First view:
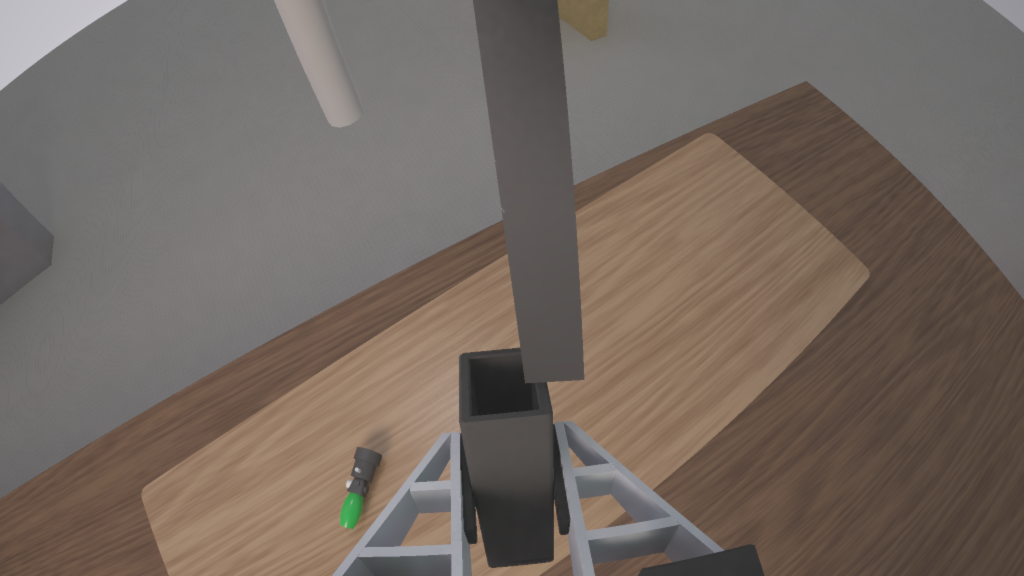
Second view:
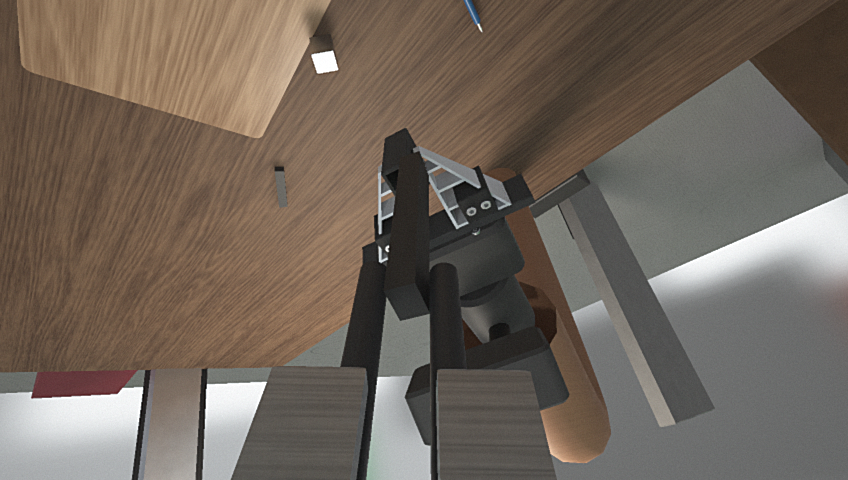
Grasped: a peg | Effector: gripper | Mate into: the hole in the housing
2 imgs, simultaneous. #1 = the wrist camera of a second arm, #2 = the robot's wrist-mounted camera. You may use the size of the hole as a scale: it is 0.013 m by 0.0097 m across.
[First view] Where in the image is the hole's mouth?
[502, 381]
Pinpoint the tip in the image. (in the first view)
[554, 355]
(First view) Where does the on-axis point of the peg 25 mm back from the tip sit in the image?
[540, 210]
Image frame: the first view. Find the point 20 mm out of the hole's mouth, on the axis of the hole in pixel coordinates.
[491, 266]
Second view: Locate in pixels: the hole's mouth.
[402, 182]
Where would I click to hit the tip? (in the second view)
[414, 166]
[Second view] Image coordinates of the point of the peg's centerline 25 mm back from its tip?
[413, 194]
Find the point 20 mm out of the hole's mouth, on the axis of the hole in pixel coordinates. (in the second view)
[402, 204]
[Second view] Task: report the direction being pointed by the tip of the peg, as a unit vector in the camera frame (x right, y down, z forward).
[0.01, -0.59, 0.81]
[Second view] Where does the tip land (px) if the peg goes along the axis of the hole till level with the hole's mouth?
[414, 165]
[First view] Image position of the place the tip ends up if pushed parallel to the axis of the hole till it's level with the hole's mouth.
[554, 357]
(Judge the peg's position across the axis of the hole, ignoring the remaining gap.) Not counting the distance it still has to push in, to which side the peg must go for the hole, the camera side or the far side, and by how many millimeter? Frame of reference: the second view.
To the far side, 8 mm.
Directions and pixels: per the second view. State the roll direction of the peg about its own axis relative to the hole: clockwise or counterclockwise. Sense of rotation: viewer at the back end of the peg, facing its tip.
clockwise
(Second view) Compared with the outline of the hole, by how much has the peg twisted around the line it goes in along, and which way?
Clockwise, 8°.
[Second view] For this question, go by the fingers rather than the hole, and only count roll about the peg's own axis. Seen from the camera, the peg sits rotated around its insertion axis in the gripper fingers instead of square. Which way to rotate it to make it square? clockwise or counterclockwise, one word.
clockwise
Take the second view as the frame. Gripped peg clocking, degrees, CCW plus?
+21°
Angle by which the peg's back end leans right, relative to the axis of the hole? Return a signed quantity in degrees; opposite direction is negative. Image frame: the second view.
-3
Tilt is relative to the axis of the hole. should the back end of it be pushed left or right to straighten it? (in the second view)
right
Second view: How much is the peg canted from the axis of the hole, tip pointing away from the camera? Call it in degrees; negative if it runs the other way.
-1
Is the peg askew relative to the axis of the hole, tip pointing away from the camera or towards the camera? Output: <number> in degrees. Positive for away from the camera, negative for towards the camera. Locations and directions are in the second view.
-1
